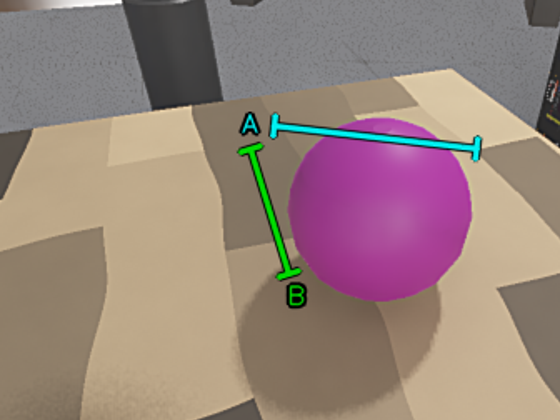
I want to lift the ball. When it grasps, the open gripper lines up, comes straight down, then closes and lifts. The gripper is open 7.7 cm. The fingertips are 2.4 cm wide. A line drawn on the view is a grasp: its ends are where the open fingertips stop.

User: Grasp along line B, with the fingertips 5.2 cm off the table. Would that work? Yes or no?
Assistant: No
